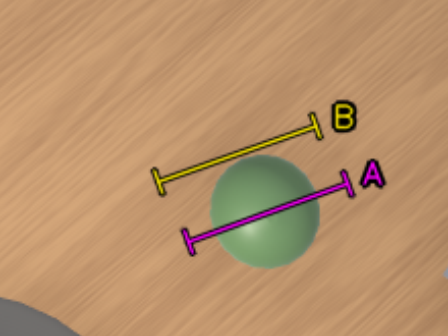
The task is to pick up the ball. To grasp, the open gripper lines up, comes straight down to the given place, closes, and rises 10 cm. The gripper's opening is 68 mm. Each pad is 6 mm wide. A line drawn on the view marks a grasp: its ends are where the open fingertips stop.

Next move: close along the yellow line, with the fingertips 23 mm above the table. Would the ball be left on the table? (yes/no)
yes
